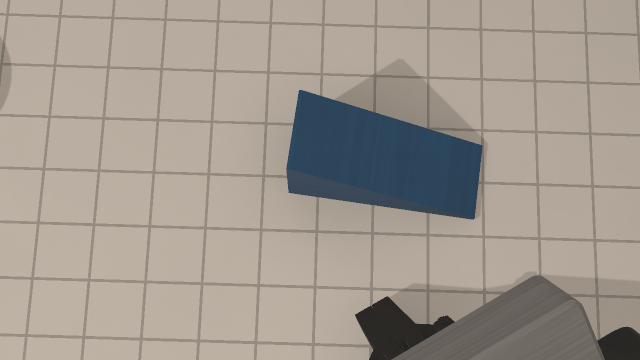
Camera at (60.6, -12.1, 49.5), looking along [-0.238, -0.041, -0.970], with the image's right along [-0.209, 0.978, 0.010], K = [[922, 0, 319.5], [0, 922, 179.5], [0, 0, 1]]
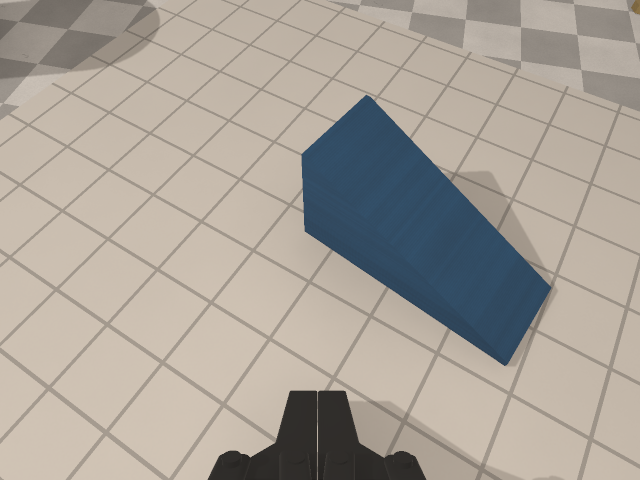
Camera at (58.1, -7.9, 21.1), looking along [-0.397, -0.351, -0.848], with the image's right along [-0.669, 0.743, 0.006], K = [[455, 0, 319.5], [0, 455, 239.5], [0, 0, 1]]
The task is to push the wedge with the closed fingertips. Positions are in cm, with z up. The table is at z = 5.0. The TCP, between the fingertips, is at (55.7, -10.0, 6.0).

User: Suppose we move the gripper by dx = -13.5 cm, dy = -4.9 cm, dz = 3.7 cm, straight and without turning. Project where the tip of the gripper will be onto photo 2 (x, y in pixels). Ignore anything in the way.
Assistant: (451, 44)

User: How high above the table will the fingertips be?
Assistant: 4.6 cm

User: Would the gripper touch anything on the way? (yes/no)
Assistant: yes

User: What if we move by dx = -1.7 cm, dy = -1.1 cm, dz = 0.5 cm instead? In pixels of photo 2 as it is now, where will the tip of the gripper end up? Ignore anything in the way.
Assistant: (329, 339)

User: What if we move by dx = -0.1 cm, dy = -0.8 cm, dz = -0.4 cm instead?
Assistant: (303, 388)
